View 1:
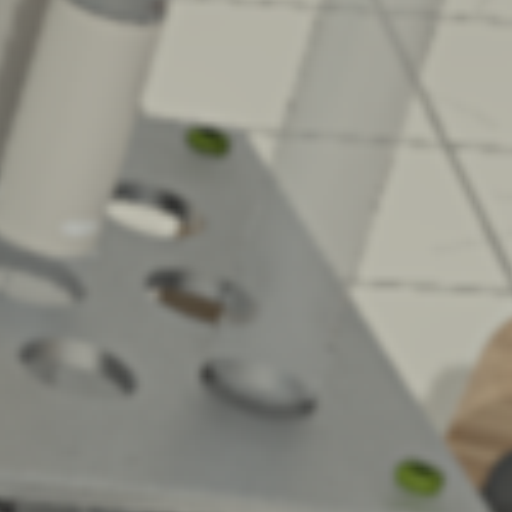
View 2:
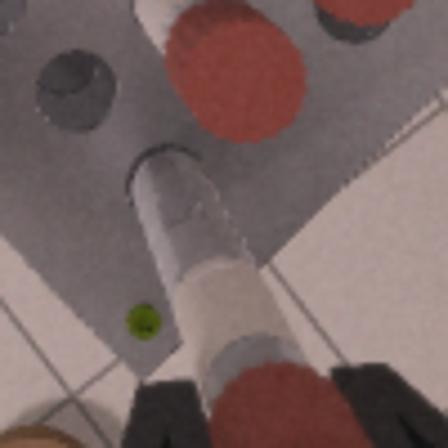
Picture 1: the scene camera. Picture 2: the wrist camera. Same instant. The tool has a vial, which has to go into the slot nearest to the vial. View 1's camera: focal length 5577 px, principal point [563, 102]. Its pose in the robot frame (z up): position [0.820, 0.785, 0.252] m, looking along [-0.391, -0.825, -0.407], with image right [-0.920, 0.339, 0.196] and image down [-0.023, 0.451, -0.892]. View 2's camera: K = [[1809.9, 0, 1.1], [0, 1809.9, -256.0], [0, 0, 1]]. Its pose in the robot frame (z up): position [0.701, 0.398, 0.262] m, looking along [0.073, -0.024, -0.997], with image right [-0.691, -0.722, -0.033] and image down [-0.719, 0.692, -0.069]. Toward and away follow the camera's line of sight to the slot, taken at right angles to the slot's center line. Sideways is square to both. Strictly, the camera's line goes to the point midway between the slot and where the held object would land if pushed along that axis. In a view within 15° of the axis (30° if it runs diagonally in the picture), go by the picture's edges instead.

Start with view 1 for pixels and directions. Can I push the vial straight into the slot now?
Yes. It's lined up and straight, so slide it straight in.
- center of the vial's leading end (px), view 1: [262, 377]
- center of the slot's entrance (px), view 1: [257, 389]
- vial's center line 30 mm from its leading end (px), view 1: [366, 51]
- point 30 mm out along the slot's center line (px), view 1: [364, 60]
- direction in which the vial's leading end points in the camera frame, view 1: [-0.29, 0.88, 0.38]
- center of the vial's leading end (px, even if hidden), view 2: [170, 187]
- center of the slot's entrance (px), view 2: [167, 185]
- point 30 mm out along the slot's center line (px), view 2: [207, 260]
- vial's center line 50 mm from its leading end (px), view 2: [233, 330]
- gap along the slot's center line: 1.0 mm
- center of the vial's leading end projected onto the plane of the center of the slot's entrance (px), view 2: [169, 185]
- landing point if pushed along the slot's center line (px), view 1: [259, 388]
